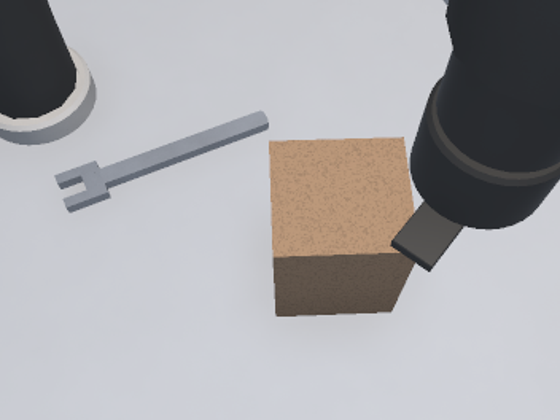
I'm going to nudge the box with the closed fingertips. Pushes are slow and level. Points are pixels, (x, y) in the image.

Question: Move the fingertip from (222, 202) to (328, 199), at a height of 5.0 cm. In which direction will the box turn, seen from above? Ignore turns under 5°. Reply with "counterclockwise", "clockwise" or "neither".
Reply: clockwise
